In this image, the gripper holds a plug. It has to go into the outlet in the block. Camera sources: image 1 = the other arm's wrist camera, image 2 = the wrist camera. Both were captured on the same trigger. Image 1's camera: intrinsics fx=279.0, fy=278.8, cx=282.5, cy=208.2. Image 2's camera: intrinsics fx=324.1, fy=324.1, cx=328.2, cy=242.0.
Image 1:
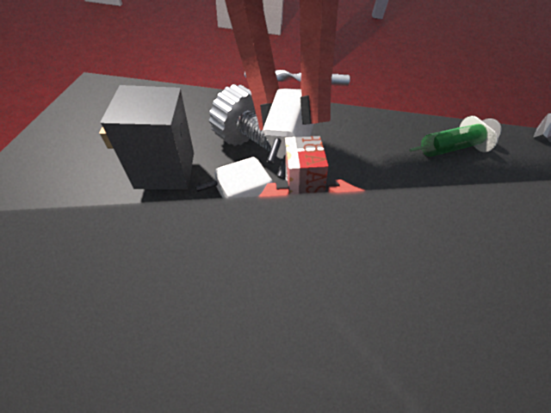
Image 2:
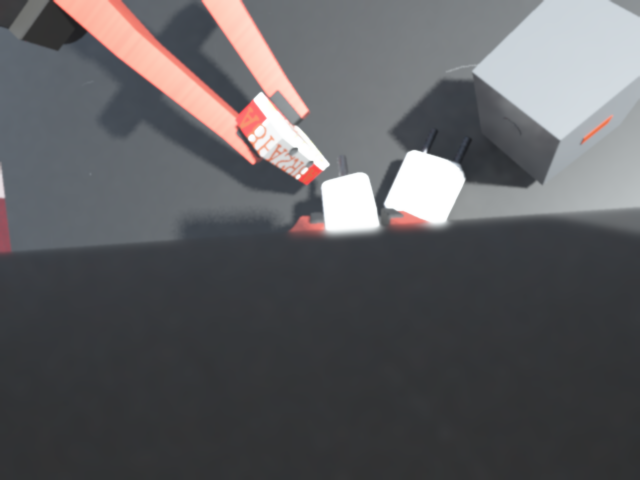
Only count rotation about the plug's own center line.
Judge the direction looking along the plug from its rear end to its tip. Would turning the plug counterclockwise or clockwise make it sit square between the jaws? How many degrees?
15° clockwise

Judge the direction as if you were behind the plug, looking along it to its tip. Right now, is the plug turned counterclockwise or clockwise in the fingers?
Counterclockwise

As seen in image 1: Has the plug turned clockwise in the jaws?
Yes

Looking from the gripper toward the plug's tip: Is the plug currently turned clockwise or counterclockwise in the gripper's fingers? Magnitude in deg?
15° counterclockwise
